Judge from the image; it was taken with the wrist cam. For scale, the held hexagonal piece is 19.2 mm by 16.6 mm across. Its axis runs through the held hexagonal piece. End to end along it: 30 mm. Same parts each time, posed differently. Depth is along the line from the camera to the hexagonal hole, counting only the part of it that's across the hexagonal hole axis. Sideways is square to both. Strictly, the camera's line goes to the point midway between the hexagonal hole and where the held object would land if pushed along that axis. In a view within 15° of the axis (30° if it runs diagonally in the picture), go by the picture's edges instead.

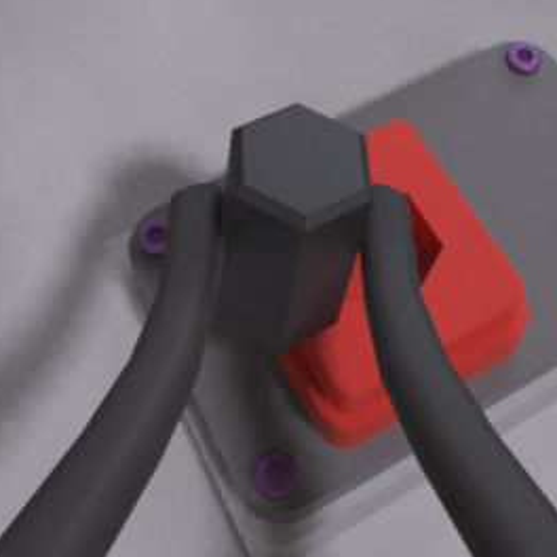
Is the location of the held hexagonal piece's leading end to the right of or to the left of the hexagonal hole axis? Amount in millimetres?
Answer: 14.0 mm left

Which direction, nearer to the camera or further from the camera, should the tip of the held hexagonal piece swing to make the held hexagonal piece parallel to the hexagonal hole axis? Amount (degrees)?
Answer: 10° further

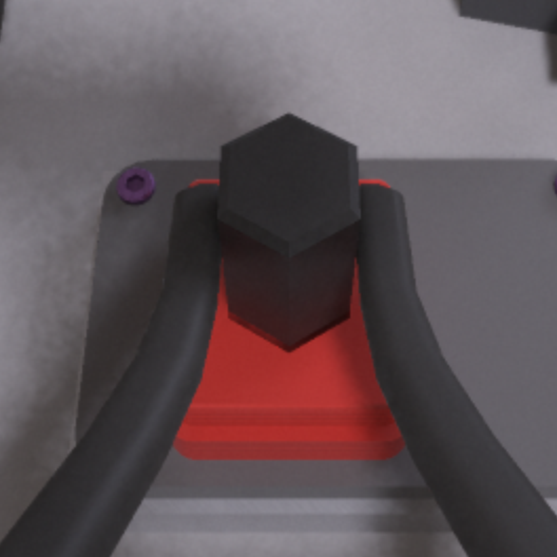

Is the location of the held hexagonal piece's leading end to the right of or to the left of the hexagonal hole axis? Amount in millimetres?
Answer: 0.0 mm

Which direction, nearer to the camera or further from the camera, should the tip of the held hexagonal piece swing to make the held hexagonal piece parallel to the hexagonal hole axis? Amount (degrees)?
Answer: 0°

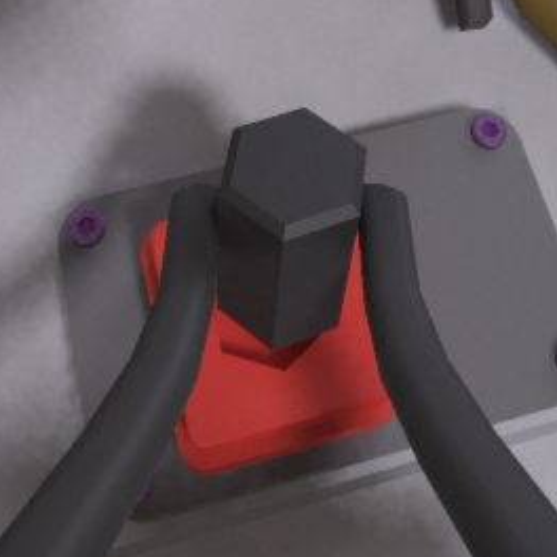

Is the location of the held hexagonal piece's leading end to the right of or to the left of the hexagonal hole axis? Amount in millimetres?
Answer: 1.5 mm right

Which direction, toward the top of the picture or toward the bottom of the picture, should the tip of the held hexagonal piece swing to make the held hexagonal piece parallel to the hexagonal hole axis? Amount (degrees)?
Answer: 13° up

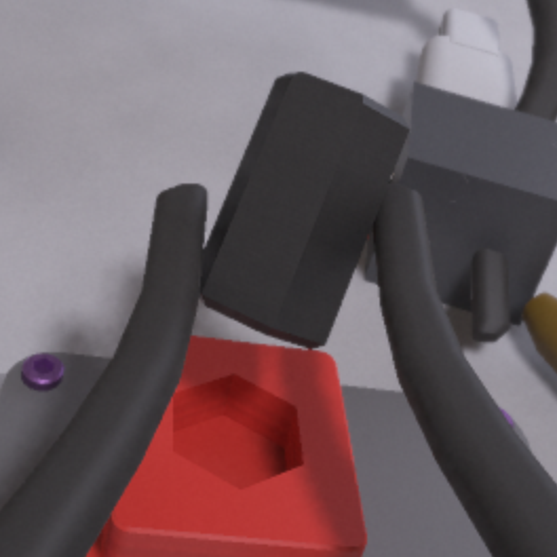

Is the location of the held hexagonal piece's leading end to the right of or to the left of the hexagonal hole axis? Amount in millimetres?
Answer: 1.7 mm left

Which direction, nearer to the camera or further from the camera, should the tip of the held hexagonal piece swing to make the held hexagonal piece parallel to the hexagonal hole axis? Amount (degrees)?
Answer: 33° further

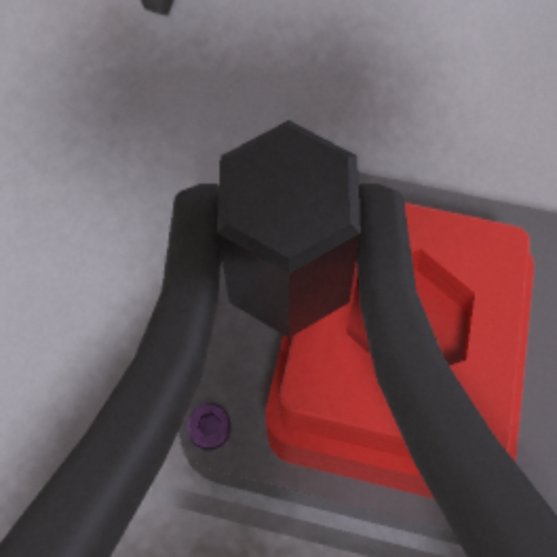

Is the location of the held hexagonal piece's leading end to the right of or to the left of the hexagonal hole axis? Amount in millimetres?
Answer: 17.6 mm left

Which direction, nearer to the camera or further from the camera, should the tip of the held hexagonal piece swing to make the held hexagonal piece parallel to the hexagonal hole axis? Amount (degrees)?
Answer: 6° nearer

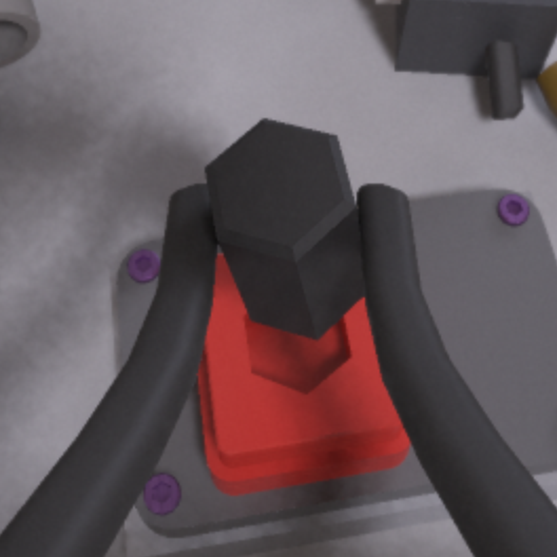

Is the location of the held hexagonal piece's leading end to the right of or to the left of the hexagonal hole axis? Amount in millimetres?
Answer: 0.8 mm right

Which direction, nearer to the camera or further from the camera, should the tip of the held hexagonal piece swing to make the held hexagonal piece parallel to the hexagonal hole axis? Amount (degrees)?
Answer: 2° nearer

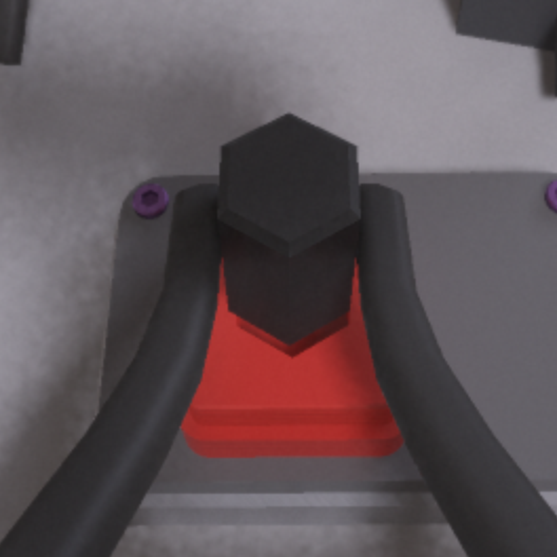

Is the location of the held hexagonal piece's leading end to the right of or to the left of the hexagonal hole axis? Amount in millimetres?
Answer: 0.4 mm left

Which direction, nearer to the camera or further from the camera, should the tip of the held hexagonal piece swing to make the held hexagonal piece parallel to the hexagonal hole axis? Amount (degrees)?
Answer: 0°

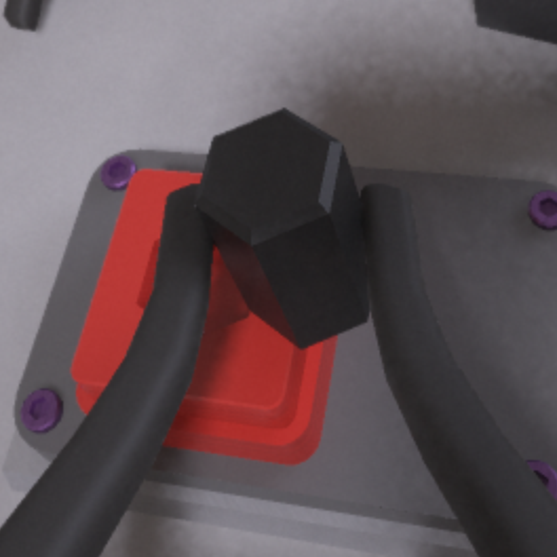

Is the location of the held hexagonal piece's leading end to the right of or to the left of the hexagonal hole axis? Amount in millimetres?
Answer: 13.9 mm right

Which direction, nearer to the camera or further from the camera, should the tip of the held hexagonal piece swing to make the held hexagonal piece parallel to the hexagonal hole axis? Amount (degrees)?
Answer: 3° further
